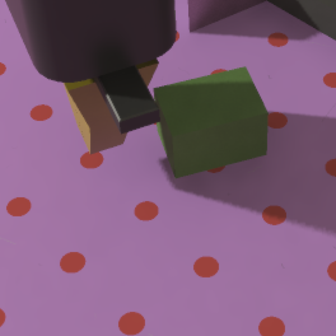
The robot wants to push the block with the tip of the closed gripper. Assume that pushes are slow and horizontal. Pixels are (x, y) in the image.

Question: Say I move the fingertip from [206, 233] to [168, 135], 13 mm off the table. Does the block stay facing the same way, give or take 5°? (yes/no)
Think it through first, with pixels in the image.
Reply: In the image, it goes mostly up.
The center of mass is at [210, 122].
The push's line passes left of the center of mass.
Pushing up, left of the center of mass, turns it clockwise.
Answer: no
